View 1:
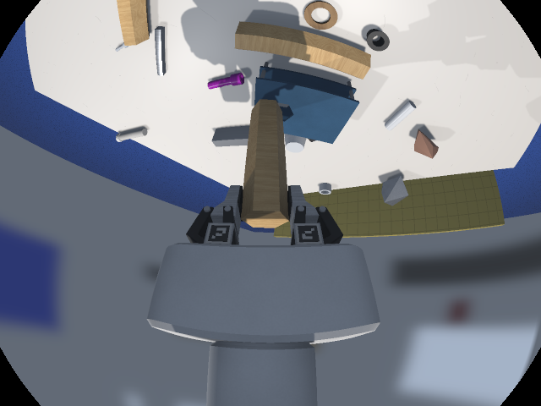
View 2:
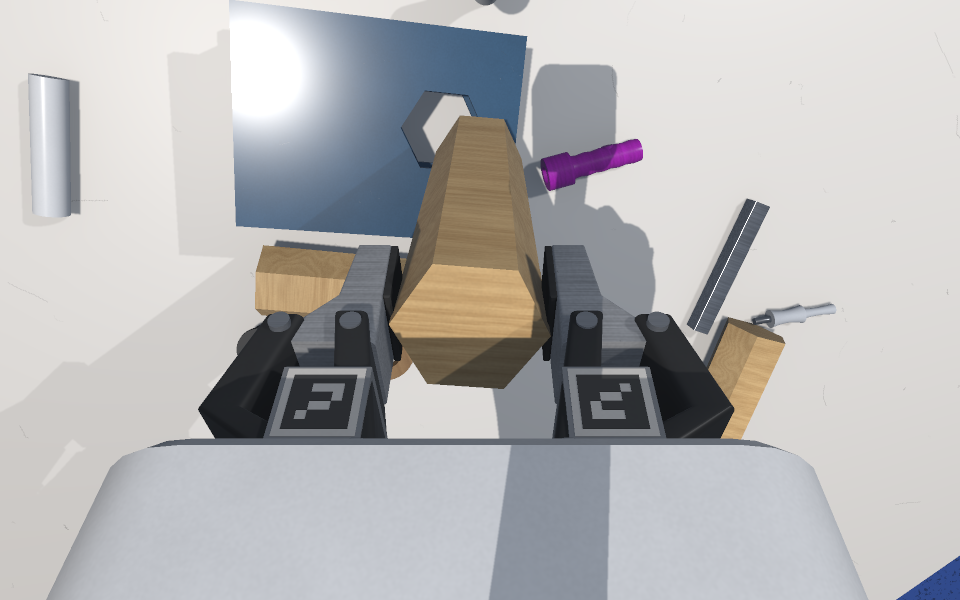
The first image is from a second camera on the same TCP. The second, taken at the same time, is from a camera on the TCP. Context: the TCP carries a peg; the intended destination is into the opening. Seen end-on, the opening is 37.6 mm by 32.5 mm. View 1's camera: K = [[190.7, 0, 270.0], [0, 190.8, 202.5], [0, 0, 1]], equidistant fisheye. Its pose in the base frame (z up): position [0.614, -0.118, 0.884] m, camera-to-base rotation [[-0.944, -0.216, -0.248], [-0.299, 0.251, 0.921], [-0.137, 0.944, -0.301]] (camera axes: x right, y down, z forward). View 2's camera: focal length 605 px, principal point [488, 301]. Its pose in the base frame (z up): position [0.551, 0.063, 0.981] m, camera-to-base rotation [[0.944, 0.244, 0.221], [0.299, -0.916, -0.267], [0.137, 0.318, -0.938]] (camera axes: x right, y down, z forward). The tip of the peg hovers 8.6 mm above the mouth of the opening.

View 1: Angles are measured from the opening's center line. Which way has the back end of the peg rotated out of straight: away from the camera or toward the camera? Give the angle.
Toward the camera, 11.7°
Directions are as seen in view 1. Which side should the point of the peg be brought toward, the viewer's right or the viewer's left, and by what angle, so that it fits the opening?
The viewer's right, 6.4°
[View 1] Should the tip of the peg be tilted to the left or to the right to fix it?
The tip should be tilted to the right.
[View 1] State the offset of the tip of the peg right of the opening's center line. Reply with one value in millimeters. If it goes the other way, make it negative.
-15.4
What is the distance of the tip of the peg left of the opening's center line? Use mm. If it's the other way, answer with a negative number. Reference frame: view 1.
15.4
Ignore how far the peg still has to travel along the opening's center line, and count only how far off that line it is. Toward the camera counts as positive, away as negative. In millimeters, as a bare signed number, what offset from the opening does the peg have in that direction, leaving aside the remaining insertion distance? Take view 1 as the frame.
7.5
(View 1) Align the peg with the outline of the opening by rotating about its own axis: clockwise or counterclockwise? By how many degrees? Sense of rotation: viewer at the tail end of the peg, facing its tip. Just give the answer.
Clockwise, 1.5 deg
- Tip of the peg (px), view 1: [267, 110]
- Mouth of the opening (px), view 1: [279, 112]
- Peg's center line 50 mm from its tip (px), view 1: [266, 137]
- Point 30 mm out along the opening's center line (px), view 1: [276, 129]
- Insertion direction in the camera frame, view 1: [0.14, -0.94, 0.30]
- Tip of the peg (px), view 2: [478, 155]
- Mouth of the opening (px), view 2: [443, 131]
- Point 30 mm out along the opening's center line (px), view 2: [449, 136]
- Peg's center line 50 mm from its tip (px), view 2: [477, 194]
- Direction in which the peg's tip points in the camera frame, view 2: [0.00, -0.49, 0.87]
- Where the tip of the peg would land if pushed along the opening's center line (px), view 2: [476, 153]
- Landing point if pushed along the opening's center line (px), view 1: [268, 105]
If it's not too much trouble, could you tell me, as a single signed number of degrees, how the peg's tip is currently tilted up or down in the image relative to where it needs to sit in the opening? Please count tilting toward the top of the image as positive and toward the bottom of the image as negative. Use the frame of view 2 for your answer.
+10.8°
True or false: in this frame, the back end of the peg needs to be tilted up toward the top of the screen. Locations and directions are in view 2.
True
